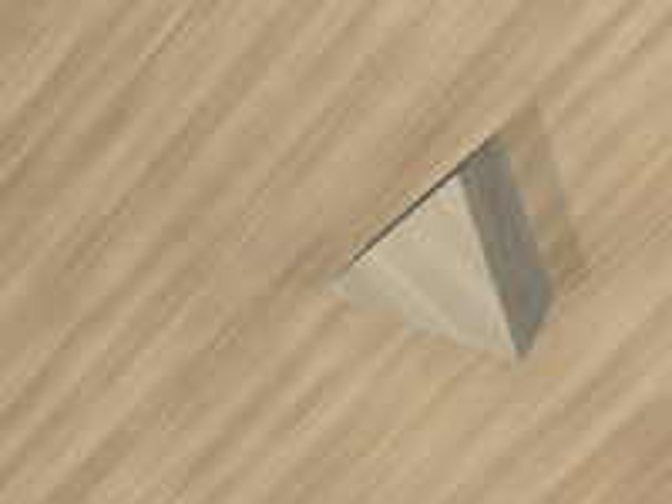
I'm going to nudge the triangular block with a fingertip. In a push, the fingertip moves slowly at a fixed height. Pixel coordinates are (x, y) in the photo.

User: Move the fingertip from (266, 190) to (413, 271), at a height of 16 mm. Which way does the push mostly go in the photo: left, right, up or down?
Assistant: right

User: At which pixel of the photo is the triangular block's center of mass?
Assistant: (455, 249)

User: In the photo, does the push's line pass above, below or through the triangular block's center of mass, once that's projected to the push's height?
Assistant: Below it

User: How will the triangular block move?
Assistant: It slides, and turns counterclockwise by about 40° (seen from above).
